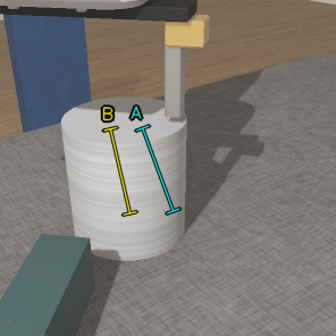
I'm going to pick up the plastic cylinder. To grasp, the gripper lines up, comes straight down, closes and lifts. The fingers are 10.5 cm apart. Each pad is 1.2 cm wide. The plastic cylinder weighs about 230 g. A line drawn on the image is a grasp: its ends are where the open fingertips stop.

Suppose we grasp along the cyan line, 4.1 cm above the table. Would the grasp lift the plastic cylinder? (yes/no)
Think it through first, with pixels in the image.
Open fingertips: (142, 128) and (173, 211)
Way in: clear.
The fingers overlap it by 2.9 cm from their tips.
Width at the pads: 6.2 cm
Once gripped, the pads press on it about 25° from head-on.
Weight: about 230 g
Center of mass: (127, 176), 1.7 cm horizontally from the middle of where it's gripped
The pads can hold that.
Answer: yes
